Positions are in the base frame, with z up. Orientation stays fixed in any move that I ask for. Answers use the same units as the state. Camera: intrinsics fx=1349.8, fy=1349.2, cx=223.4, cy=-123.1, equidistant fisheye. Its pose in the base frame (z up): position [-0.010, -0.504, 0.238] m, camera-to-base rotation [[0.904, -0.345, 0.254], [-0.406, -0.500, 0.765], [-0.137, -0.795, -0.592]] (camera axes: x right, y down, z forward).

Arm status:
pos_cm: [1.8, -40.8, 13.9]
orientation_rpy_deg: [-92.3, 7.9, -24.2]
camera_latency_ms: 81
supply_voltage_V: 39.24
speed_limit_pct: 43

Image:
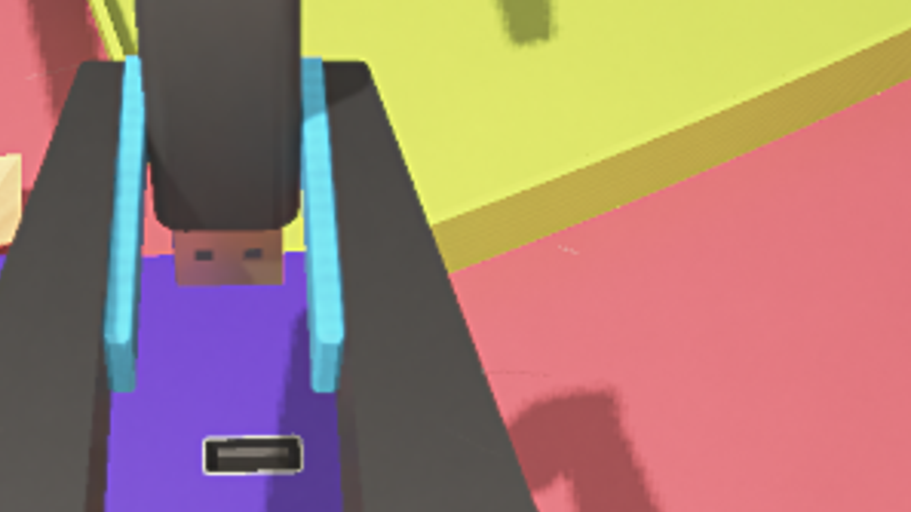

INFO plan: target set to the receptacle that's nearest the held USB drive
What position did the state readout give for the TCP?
[1.8, -40.8, 13.9]
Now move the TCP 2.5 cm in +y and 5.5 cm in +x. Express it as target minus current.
[5.5, 2.5, 0.0]
